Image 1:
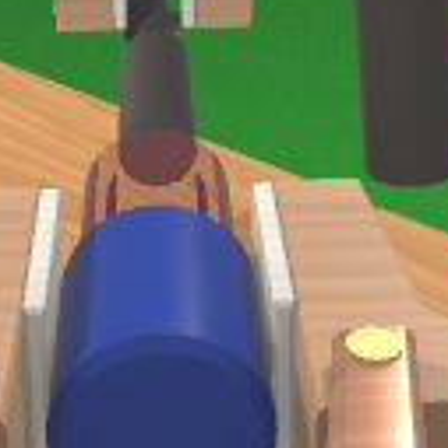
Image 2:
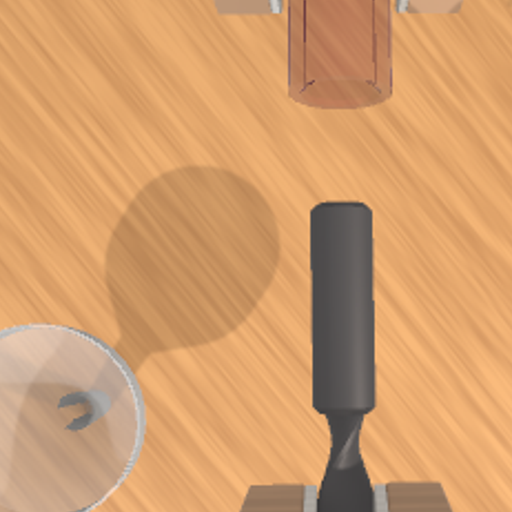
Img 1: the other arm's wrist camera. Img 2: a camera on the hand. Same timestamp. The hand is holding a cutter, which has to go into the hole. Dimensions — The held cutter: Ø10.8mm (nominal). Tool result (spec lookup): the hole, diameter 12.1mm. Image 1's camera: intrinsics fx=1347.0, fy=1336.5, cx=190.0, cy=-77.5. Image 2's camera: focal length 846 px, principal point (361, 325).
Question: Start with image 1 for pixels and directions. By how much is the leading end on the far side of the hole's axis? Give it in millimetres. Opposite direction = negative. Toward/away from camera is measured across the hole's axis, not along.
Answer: 3.5
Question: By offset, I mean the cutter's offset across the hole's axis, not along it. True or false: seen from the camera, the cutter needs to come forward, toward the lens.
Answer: True
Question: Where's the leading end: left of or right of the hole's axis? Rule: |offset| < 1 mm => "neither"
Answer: neither
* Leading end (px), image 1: (157, 153)
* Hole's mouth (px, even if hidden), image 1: (156, 194)
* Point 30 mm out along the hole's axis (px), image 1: (154, 96)
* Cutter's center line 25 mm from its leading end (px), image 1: (155, 84)
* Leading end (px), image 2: (341, 205)
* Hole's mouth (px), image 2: (340, 93)
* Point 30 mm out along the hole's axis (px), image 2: (343, 269)
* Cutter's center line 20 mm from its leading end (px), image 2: (343, 321)
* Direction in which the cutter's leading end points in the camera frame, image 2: [-0.02, -1.00, 0.04]
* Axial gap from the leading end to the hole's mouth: 18.4 mm
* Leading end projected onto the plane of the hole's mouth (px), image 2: (339, 100)
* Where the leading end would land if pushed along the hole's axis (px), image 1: (158, 220)
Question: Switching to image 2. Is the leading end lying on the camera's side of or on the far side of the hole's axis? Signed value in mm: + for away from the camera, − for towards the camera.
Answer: 3.5
